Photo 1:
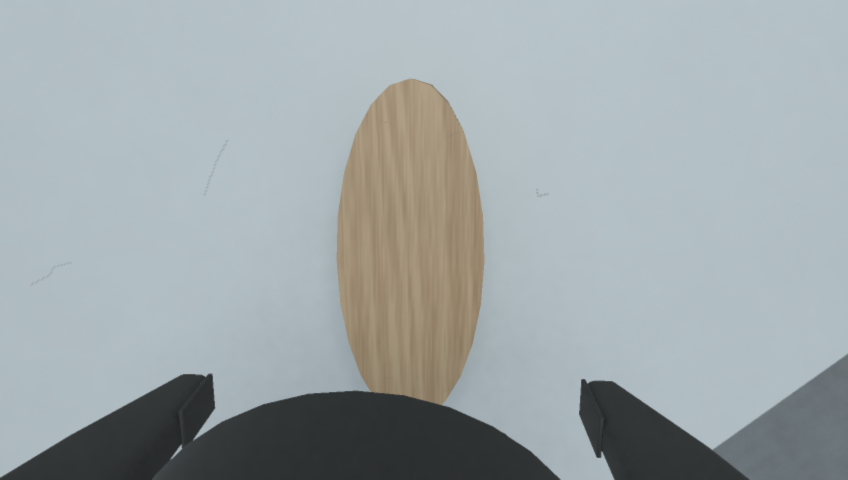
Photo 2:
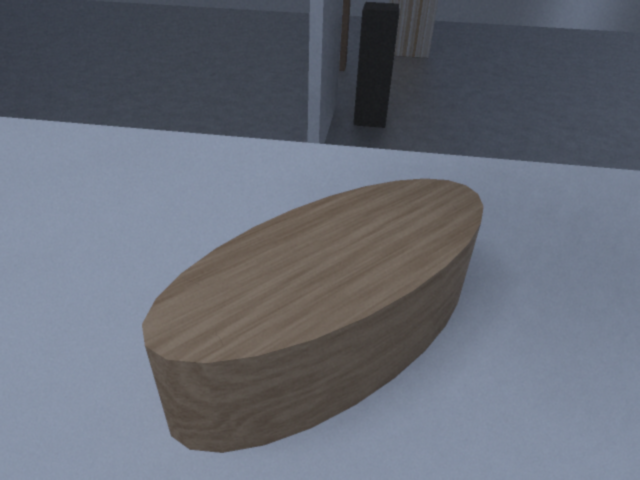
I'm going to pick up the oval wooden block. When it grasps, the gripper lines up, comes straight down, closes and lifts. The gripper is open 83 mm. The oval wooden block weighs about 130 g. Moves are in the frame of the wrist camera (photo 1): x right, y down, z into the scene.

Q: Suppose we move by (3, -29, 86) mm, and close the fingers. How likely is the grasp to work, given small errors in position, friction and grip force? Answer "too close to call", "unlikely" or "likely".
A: unlikely

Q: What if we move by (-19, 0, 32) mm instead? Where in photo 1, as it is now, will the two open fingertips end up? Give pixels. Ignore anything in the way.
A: (183, 363) and (482, 368)

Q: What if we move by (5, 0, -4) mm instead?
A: (228, 395) and (606, 401)

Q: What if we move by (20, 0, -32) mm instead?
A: (268, 432) and (738, 441)
